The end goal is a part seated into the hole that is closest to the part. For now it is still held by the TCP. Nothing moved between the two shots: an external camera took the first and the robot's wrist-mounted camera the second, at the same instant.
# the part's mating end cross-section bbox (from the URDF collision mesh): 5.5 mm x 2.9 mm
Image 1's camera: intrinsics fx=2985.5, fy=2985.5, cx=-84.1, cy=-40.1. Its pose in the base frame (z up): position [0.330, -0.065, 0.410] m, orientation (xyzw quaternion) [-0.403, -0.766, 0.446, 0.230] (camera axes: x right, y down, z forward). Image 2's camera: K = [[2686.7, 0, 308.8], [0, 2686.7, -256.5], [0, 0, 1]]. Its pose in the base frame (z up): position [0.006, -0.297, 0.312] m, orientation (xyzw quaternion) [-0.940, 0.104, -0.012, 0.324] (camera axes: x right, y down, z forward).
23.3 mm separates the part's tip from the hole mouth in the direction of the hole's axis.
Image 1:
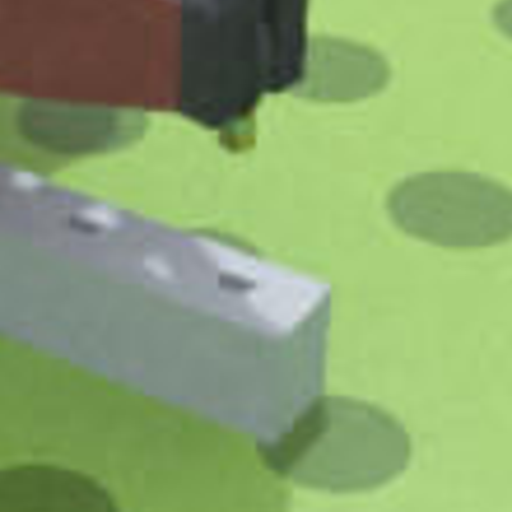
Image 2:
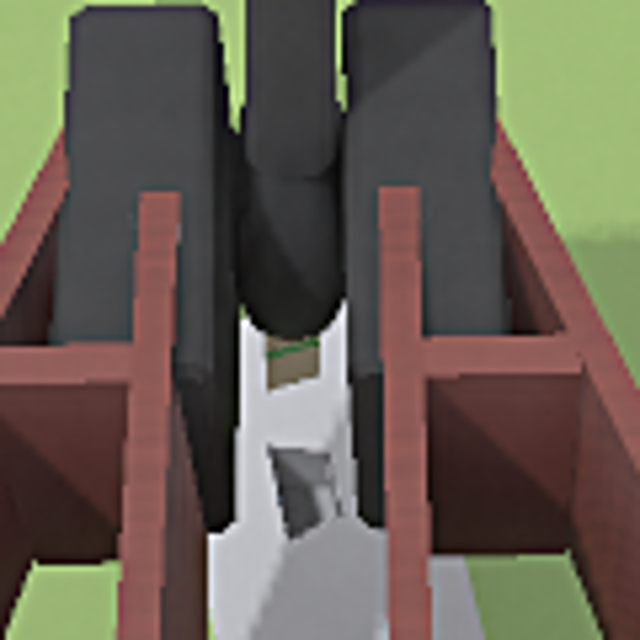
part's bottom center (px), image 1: (233, 146)
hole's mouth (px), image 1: (236, 283)
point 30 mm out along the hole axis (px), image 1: (246, 110)
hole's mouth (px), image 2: (305, 486)
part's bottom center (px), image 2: (292, 347)
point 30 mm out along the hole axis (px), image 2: (279, 265)
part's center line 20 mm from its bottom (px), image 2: (291, 165)
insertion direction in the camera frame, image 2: [0.04, 0.61, 0.79]
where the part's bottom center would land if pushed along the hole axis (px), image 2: (311, 511)
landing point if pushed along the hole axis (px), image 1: (226, 279)
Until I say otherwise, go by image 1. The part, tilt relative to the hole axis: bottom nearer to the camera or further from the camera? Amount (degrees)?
Unclear from this view: probably between 9.0 deg nearer and 19.0 deg further. I'd look again from closer, or from another side.
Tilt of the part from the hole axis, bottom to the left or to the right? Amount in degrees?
Unclear from this view: somewhere between 19.0 deg left and 9.0 deg right. I'd look again from closer, or from another side.
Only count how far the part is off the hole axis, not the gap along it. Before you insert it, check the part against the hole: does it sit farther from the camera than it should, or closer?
Farther
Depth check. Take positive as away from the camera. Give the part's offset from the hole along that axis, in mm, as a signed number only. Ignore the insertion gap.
+0.7
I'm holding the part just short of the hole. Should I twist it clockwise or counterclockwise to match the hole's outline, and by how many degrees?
Counterclockwise, 11.5 degrees.
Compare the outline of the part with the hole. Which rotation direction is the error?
Clockwise
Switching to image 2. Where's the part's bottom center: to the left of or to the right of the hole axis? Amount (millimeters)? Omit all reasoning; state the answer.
0.2 mm right
